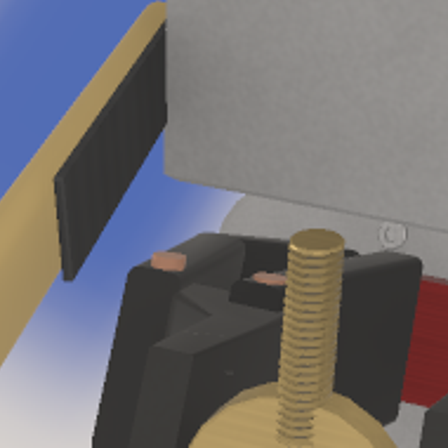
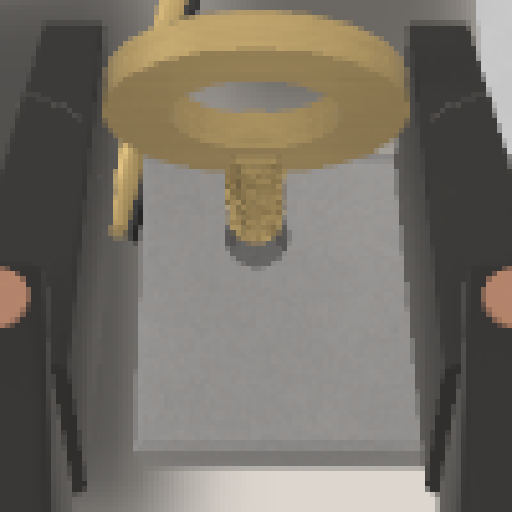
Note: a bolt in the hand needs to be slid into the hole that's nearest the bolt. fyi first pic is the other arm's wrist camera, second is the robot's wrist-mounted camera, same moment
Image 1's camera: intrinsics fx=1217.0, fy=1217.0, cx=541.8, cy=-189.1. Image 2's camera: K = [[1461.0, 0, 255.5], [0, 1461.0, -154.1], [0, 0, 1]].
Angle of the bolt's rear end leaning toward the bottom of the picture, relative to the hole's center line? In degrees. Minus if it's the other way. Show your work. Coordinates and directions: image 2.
Tip at (255, 216)
30 mm back along its center line: (255, 98)
If it were straight, that would be at (255, 135)
The difference has a component of 37.8 px toward the top of the picture
At about 11.15 px/mm, that's 37.8 / 11.15 = 3.4 mm
Its rear end leans asin(3.4 / 30) = 7° that way, so its tip points toward the bottom of the picture
So: -7
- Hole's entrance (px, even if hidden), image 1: (322, 165)
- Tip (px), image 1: (317, 239)
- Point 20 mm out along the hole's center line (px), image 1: (315, 339)
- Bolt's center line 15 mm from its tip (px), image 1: (306, 377)
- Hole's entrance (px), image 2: (257, 235)
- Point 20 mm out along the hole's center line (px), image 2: (257, 189)
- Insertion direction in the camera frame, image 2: [0.00, 0.46, 0.89]
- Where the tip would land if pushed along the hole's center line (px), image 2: (255, 234)
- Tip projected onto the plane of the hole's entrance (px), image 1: (320, 165)
